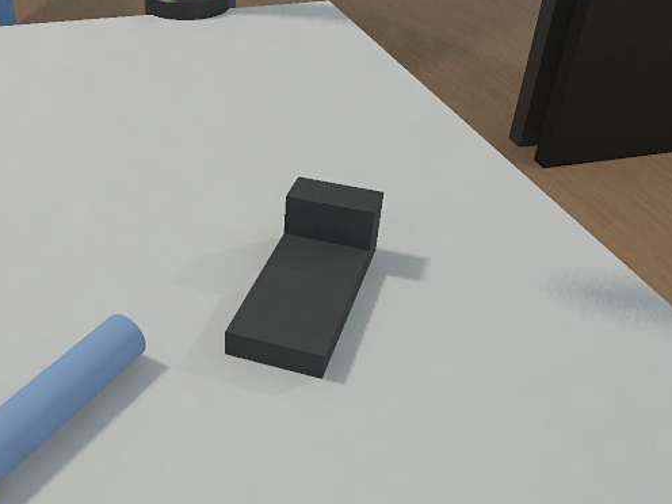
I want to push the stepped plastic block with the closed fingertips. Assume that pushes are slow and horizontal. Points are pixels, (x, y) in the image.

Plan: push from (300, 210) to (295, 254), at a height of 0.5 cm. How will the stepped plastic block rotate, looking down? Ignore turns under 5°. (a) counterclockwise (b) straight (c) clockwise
a
